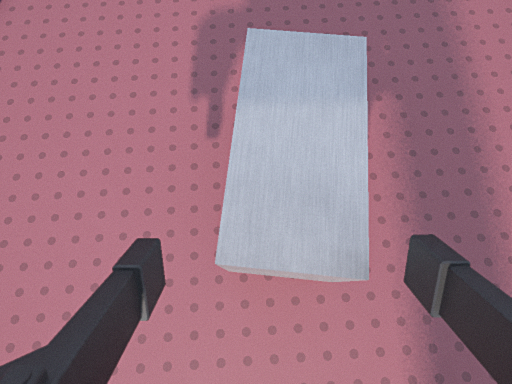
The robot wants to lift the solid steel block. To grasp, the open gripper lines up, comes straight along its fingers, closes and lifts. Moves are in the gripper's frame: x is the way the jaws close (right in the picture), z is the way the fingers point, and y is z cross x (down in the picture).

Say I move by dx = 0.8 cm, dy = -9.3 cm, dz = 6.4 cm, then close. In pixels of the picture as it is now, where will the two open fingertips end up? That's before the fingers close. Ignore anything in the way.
[197, 22] and [385, 19]

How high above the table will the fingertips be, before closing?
8.0 cm

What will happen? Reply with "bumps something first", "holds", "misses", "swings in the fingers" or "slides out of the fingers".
misses

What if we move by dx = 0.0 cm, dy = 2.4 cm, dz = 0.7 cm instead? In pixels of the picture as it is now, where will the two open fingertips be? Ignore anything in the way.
[174, 303] and [390, 301]

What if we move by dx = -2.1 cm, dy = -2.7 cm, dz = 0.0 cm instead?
[95, 193] and [356, 190]
